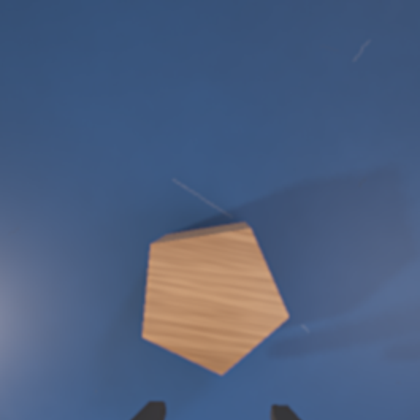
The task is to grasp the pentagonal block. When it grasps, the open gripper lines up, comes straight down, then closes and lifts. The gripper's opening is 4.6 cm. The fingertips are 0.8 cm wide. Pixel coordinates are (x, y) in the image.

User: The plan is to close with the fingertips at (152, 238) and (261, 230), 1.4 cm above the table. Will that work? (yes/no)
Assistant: yes
